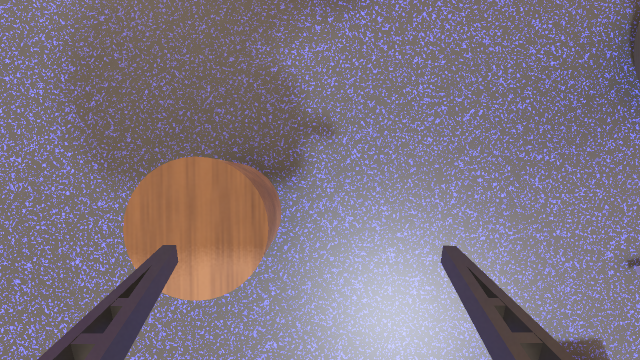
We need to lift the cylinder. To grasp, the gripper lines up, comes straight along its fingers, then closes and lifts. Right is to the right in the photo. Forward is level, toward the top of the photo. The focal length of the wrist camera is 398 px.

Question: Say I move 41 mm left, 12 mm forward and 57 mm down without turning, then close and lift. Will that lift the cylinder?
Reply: Yes

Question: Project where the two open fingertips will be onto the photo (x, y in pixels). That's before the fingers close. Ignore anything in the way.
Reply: (121, 195) and (293, 196)
